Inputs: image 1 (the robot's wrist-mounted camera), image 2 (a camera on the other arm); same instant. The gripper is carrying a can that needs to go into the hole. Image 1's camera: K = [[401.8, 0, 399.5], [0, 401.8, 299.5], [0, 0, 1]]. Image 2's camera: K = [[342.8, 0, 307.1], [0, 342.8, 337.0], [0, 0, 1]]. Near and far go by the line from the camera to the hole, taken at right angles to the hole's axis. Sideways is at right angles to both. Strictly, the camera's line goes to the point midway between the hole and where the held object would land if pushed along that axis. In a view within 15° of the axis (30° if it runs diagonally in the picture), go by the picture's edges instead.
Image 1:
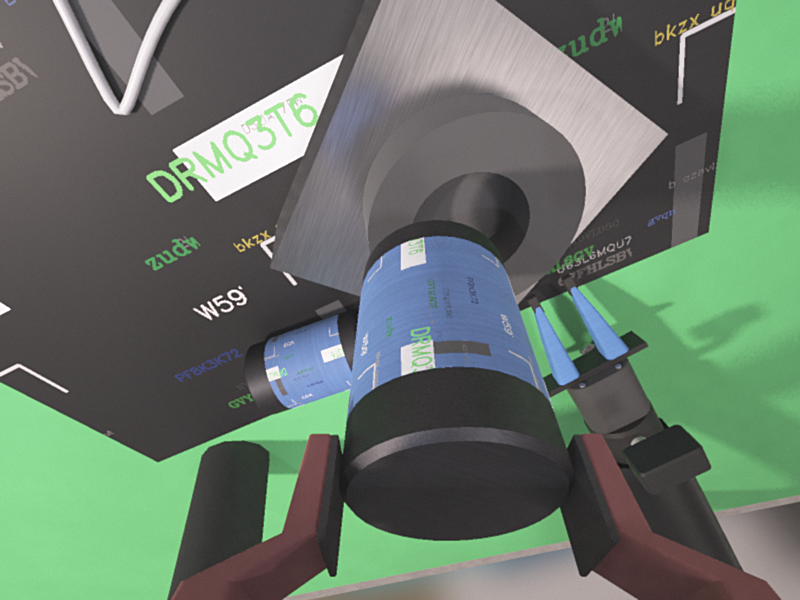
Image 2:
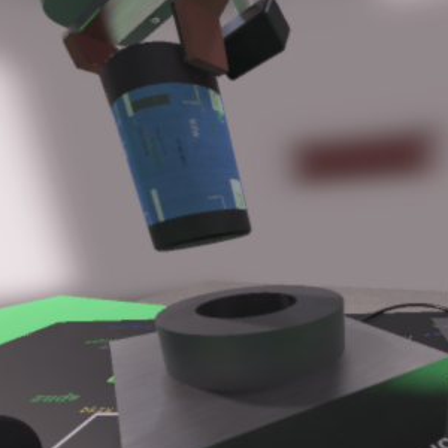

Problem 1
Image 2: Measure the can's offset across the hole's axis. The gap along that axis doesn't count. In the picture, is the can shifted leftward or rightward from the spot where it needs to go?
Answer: It's shifted leftward.
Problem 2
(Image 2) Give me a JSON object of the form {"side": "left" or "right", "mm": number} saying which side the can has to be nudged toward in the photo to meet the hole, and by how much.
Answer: {"side": "right", "mm": 20}
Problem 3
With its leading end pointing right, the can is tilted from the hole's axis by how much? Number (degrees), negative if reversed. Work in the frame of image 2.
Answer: 6
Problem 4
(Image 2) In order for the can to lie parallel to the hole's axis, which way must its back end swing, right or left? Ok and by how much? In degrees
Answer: 6° right
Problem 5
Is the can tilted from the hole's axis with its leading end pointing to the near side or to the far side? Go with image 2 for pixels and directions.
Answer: near side
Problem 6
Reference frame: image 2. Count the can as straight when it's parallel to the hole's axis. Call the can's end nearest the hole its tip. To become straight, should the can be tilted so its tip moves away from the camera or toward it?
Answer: It should be tilted so its tip moves away from the camera.
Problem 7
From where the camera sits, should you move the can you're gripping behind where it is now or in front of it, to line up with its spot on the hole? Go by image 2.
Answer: In front
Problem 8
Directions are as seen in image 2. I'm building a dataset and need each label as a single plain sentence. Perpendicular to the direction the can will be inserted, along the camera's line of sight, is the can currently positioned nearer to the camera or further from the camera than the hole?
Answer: It is positioned further from the camera.
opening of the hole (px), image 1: (470, 231)
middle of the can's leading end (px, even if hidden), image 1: (433, 279)
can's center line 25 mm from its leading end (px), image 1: (437, 318)
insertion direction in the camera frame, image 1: [-0.16, -0.64, 0.75]
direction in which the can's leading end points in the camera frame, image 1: [0.00, -0.64, 0.76]
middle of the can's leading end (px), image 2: (205, 242)
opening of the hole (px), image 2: (247, 303)
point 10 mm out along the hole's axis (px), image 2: (245, 287)
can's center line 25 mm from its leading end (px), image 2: (194, 201)
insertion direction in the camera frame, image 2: [0.06, 0.94, 0.34]
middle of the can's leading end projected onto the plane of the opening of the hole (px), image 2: (214, 300)
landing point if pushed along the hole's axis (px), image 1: (417, 235)
